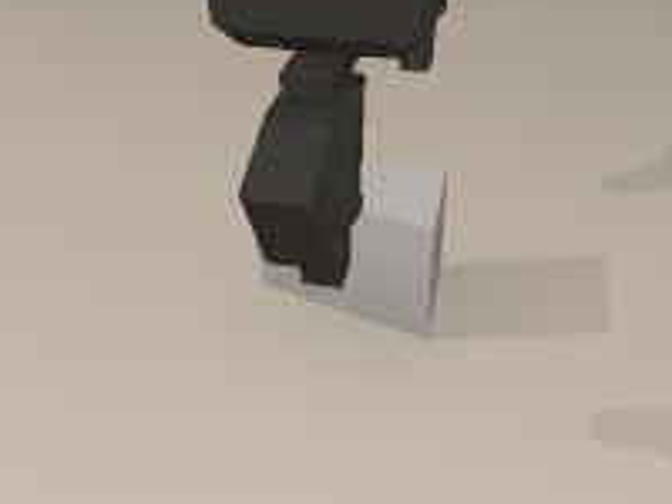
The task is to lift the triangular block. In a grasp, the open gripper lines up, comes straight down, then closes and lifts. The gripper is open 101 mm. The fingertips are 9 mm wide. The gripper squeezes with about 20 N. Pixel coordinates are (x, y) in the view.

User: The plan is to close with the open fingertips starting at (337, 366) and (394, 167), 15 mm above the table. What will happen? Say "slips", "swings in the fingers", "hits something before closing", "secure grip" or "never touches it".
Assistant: secure grip
